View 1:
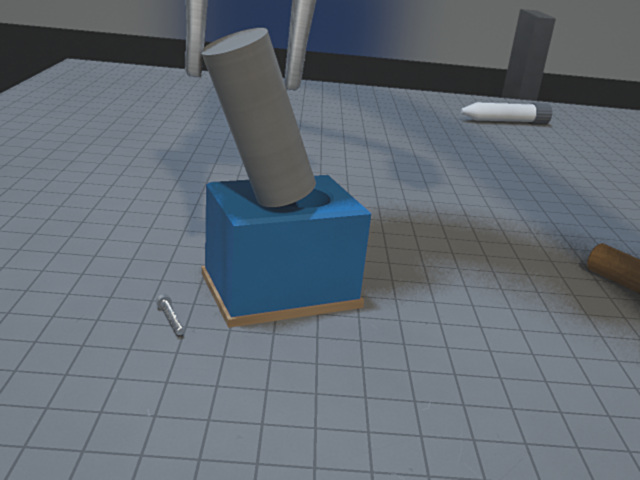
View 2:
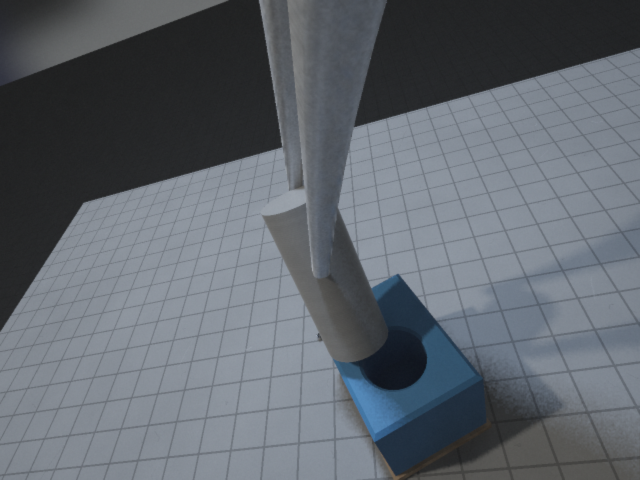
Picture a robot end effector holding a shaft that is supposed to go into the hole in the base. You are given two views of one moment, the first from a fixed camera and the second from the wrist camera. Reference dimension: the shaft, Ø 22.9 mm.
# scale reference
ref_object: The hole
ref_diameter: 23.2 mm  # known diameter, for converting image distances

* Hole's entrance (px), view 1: [301, 194]
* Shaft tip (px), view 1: [286, 190]
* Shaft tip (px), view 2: [357, 339]

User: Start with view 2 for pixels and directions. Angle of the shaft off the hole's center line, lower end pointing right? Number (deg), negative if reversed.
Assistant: 0
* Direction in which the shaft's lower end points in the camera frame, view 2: [0.38, 0.86, 0.35]

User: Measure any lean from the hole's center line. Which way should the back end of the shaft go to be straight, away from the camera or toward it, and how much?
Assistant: Toward the camera, 22 degrees.
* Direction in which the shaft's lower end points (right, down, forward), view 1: [0.27, 0.82, 0.51]

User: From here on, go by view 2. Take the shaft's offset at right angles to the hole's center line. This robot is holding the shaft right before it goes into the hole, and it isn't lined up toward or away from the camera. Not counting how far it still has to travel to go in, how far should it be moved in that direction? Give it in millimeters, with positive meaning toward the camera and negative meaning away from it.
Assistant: +8.6 mm
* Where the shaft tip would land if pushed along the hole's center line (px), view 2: [361, 347]
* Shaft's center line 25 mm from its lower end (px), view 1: [265, 129]
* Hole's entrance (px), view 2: [393, 357]
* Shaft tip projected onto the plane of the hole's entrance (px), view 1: [285, 204]

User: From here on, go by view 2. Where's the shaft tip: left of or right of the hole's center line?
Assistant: Left

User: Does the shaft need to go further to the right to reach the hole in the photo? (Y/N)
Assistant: Y
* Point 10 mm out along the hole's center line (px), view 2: [387, 342]

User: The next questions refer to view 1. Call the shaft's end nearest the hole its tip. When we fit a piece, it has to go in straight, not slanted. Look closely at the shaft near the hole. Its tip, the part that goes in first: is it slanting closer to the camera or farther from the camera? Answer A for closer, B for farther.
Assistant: B

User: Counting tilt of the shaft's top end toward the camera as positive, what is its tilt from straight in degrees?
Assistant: 6°

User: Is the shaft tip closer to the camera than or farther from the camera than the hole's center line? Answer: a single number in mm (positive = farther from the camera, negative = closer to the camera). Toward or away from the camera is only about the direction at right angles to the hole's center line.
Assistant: -11.1
